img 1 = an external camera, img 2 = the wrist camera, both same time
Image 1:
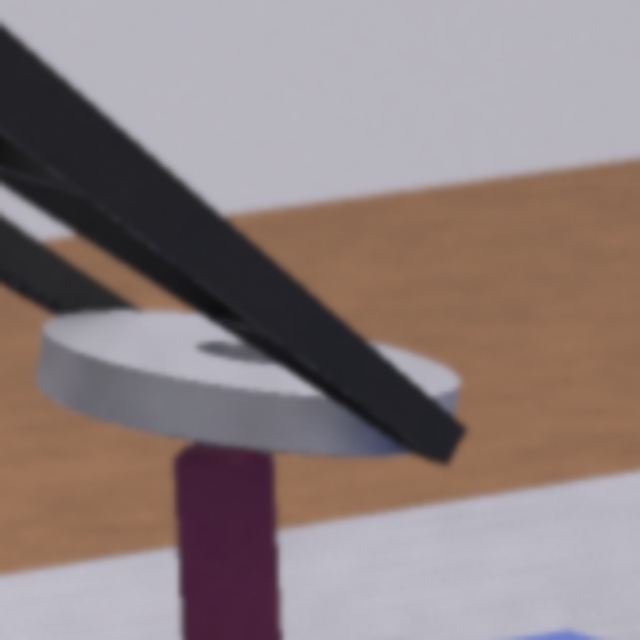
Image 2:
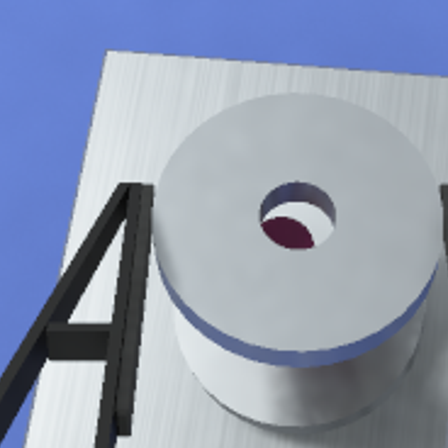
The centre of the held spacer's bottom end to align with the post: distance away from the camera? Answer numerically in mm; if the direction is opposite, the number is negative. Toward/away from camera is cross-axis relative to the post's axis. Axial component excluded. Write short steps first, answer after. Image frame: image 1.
Image 1: lower end at (241, 411), post at (222, 446)
Image 2: lower end at (296, 234), post at (279, 246)
Let g be the gap along the axis, d the offset away from image 1's camera, and s the offset to the right in image 1
s ≈ 1.9 mm
In image 1 it looks 3.1 mm out along the axis: 0.98 g + 0.18 d = 3.1
In image 2 it looks 0.7 mm out along the axis: 0.34 g + 0.77 d + 0.54 s = 0.7
Solving: g = 3.5 mm, d = -2.0 mm
Final answer: +2.0
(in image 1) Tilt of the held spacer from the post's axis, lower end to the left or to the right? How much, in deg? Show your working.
Lower end at (241, 411)
10 mm back along its center line: (257, 303)
If it were straight, that would be at (236, 303)
The difference has a component of 20.3 px to the right
At about 11.17 px/mm, that's 20.3 / 11.17 = 1.8 mm
Its top leans asin(1.8 / 10) = 10° that way, so its lower end points to the left
Final answer: Left, 10°
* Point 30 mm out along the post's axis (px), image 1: (207, 121)
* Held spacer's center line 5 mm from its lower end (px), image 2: (297, 216)
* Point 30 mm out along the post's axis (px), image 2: (251, 161)
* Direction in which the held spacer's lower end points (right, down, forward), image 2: [0.00, 0.53, 0.85]
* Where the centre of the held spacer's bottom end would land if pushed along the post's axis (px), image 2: (299, 243)
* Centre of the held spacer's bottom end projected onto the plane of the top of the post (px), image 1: (243, 449)
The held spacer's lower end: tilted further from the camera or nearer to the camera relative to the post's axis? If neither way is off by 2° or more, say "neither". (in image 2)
Nearer
